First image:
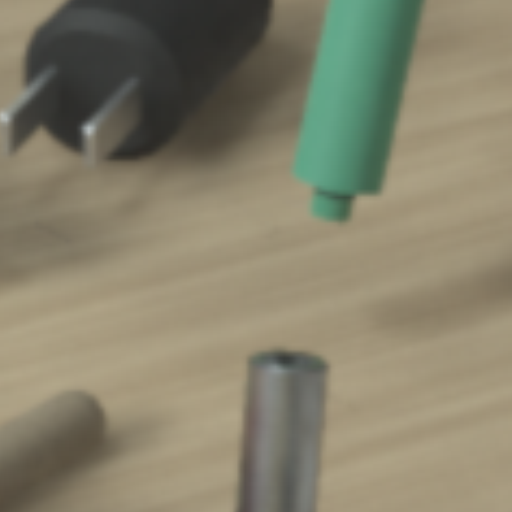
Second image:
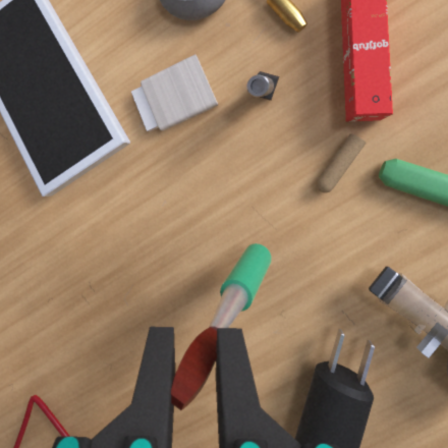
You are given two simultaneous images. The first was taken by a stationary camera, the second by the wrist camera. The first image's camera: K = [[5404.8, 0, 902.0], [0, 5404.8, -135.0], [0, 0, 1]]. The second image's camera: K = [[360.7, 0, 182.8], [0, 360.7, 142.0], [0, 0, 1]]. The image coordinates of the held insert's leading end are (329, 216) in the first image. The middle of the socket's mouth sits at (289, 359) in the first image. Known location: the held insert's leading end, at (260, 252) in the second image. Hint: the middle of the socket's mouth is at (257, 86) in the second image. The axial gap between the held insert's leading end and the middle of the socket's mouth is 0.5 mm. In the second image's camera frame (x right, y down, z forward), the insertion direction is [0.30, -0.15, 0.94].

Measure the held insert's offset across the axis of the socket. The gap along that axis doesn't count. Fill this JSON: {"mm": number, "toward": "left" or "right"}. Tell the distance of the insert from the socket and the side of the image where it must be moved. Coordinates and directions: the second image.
{"mm": 3.6, "toward": "left"}
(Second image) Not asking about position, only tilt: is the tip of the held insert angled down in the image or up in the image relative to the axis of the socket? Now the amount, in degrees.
0.2° up
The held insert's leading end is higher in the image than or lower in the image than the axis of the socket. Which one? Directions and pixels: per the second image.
Lower
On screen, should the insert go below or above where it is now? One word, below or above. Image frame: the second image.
above
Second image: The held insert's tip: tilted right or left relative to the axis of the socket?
Right
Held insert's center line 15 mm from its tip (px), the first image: (353, 109)
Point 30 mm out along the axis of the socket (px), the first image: (309, 116)
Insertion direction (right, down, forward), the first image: [-0.10, 0.98, 0.15]
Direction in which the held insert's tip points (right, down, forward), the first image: [-0.23, 0.96, 0.14]
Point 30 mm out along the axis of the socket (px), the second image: (248, 85)
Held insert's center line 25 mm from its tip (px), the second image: (246, 277)
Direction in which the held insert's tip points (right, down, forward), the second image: [0.42, -0.14, 0.89]
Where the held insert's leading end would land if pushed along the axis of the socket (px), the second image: (260, 251)
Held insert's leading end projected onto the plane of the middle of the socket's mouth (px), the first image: (329, 219)
